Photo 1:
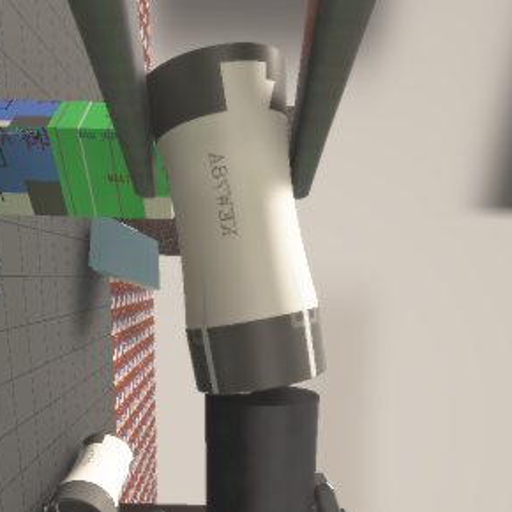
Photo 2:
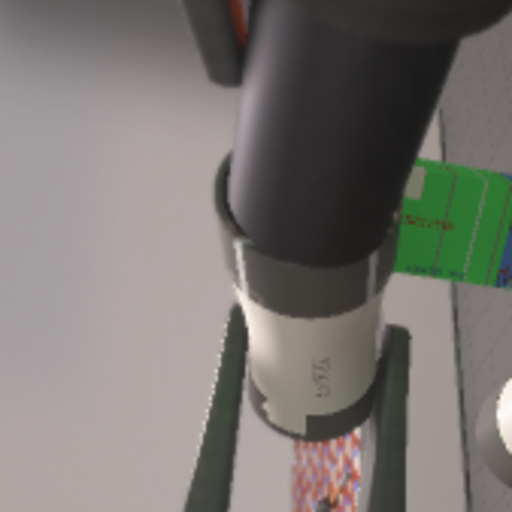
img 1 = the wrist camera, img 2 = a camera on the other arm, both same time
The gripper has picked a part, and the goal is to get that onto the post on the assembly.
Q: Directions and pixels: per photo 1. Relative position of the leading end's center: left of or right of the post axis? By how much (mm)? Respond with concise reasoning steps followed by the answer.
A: Leading end at [261, 378], post at [261, 393]
Gap along the axis ≈ 2.5 mm
Pushed straight on, it lands at [261, 390]
Its miss has a component of 0.8 px left
Scale that way ≈ 4.97 px/mm
Offset = 0.8 / 4.97 = 0.2 mm
=> left, 0.2 mm
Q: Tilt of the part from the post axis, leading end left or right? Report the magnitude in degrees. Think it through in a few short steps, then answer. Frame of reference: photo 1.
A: Leading end at [261, 378]
50 mm back along its center line: [216, 106]
If it were straight, that would be at [267, 101]
The difference has a component of 50.1 px left
At about 5.57 px/mm, that's 50.1 / 5.57 = 9.0 mm
Its back end leans asin(9.0 / 50) = 10° that way, so its leading end points right
=> right, 10 deg
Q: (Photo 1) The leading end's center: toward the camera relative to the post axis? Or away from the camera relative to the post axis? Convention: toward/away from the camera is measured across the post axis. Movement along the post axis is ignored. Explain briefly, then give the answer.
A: Photo 1: leading end at [261, 378], post at [261, 393]
Photo 2: leading end at [308, 188], post at [312, 200]
Let g be the gap along the axis, d the offset away from photo 1's camera, and s the offset to the right in photo 1
s ≈ -0.2 mm
In photo 1 it looks 3.2 mm out along the axis: 0.98 g + 0.19 d = 3.2
In photo 2 it looks -1.3 mm out along the axis: 0.67 g - 0.72 d + 0.17 s = -1.3
Solving: g = 2.5 mm, d = 4.1 mm
=> away
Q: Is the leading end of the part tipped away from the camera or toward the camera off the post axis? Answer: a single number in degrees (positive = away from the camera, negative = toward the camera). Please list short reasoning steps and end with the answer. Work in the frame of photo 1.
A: If it were straight, the part would be seen about 81° from end-on
It's seen about 80° from end-on
Its back end leans 81 - 80 = 1° toward the camera, so its leading end points away from the camera
=> 1
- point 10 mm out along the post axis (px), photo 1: [262, 342]
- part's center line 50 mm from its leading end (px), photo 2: [314, 371]
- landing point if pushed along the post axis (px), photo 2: [311, 176]
